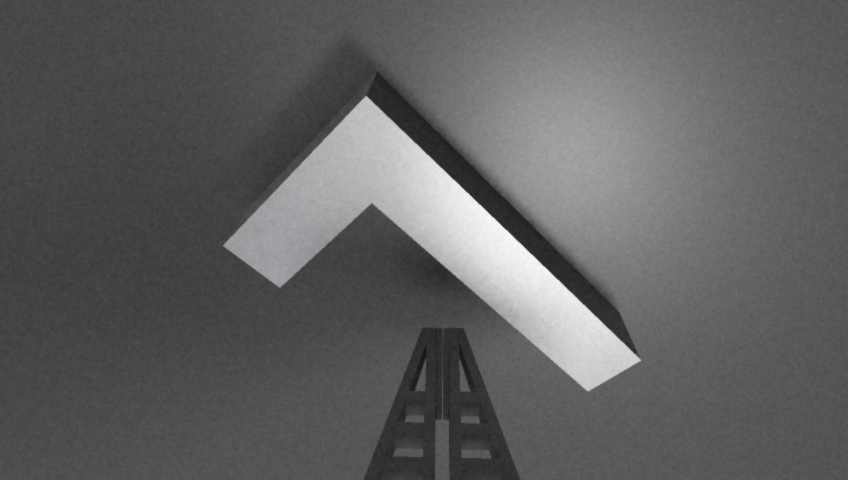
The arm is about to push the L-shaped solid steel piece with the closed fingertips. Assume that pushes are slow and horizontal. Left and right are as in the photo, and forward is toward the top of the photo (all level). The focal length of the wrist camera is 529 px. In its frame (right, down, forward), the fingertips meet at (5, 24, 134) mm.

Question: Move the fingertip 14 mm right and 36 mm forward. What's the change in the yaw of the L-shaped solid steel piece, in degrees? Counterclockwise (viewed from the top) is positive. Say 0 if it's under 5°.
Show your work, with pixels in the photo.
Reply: The push goes from (442, 333) to (512, 208).
In the photo, it goes mostly up.
The center of mass is at (444, 234).
The push's line passes right of the center of mass.
Pushing up, right of the center of mass, turns it counterclockwise.
Answer: 28
